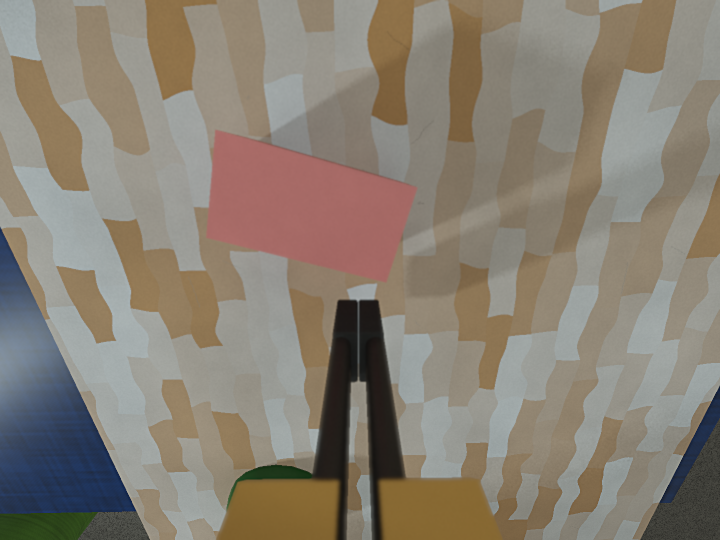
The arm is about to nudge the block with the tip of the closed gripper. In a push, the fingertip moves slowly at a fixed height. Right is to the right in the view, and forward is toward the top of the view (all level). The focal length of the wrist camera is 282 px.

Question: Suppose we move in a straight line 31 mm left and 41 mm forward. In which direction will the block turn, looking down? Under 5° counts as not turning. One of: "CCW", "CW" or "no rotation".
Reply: CW
